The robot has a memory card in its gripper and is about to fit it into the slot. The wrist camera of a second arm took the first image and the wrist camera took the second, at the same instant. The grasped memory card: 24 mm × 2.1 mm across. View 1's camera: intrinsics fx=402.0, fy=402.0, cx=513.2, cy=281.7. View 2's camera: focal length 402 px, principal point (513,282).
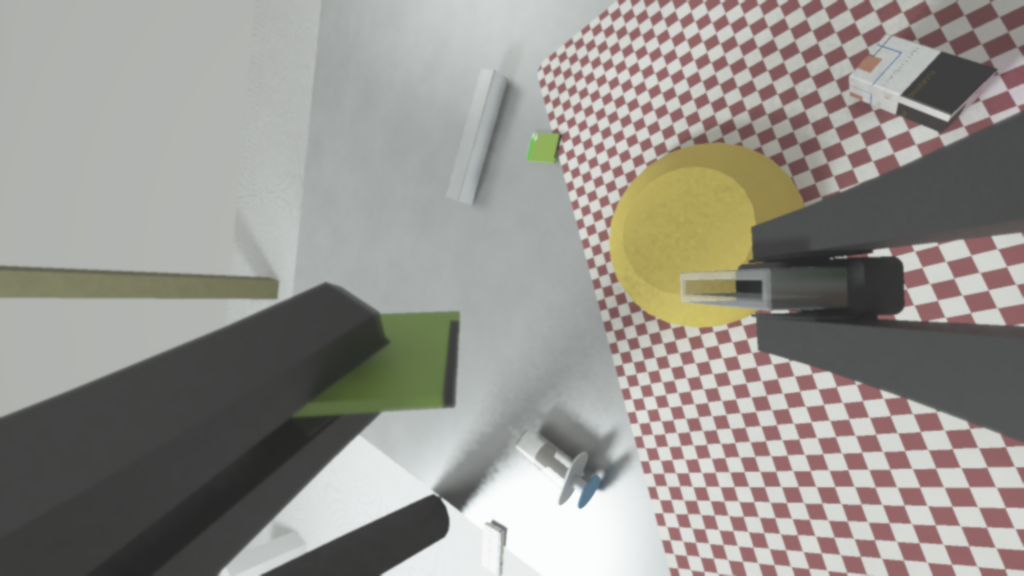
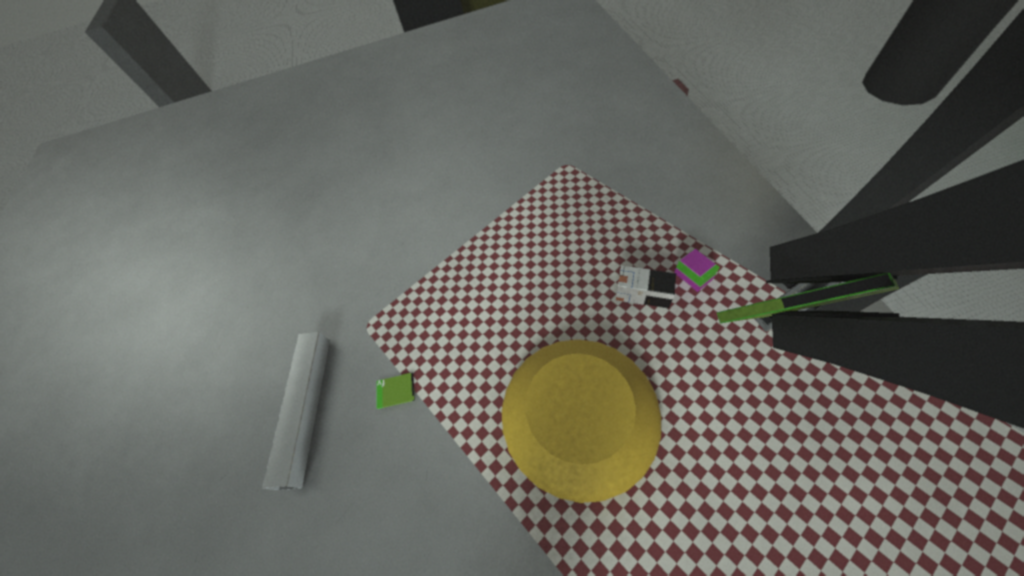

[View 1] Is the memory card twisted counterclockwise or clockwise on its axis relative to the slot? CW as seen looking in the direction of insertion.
Clockwise
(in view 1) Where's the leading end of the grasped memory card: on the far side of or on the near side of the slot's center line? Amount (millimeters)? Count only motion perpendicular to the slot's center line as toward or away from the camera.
Near side, 9.6 mm
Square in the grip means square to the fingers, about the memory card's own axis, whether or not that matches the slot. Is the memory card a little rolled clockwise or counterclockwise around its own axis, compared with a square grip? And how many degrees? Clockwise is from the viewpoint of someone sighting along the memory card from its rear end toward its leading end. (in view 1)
Counterclockwise, 15°
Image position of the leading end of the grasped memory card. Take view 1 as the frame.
(458,351)
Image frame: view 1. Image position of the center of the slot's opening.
(716,288)
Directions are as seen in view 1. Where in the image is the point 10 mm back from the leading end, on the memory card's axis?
(394,354)
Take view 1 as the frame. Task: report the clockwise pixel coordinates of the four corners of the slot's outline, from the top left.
(683,280), (760,279), (760,299), (683,294)
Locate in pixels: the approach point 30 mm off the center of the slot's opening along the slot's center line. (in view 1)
(566,293)
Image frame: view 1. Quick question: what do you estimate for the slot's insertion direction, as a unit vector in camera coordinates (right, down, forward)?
[1.00, -0.03, 0.09]
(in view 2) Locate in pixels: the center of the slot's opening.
(796,298)
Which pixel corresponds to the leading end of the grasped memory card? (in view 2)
(824,299)
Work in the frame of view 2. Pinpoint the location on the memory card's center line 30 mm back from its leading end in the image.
(796,300)
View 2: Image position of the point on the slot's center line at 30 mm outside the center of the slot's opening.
(774,298)
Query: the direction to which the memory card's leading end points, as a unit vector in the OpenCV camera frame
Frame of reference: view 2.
[0.70, 0.02, 0.71]
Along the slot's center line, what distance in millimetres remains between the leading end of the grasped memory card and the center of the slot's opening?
50.3 mm
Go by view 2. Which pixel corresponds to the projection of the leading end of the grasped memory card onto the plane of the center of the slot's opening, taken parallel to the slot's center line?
(849,298)
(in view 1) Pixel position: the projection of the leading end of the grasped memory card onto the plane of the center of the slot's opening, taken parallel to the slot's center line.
(753,338)
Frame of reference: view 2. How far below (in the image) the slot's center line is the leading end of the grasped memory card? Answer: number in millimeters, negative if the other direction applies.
0.0
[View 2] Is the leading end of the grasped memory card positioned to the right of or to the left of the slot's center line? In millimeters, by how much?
Right, 13.4 mm
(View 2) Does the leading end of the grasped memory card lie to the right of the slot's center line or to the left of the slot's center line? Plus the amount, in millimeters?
Right, 13.4 mm
